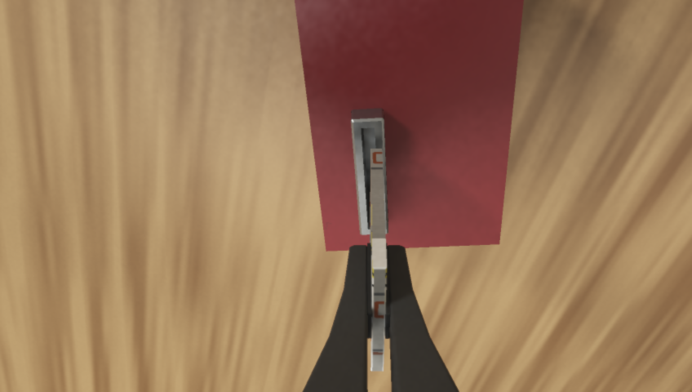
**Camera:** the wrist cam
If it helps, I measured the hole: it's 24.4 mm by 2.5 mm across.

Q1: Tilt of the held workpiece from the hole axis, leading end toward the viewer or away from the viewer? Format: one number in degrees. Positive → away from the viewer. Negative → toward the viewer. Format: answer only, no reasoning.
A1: -0.3
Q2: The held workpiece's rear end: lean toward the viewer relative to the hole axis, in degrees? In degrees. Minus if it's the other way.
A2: -0.3
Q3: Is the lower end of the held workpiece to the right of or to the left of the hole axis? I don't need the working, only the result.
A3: right
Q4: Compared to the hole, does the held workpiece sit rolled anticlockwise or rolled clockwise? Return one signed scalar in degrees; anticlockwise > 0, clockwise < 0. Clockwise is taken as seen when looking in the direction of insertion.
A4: -3.4
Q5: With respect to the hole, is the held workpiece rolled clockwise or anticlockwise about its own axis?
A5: clockwise
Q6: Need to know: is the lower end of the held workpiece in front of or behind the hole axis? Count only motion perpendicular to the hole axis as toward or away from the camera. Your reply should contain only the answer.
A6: behind
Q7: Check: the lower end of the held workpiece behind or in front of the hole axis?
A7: behind
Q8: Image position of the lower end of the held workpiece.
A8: [375, 199]
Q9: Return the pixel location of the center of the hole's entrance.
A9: [371, 181]
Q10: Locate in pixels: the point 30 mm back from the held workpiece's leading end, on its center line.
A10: [378, 314]
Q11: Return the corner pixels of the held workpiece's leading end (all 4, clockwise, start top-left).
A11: [370, 148], [382, 148], [379, 245], [369, 245]
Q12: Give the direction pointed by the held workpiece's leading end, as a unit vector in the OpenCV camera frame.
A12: [0.02, -0.61, 0.79]
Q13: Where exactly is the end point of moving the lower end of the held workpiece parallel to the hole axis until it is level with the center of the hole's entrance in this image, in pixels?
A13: [375, 193]
